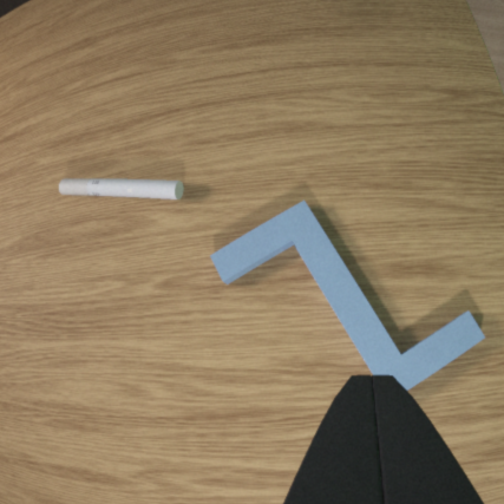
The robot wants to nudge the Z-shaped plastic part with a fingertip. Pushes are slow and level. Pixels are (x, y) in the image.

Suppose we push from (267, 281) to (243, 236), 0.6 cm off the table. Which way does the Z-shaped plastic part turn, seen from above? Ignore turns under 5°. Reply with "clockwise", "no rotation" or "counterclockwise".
clockwise
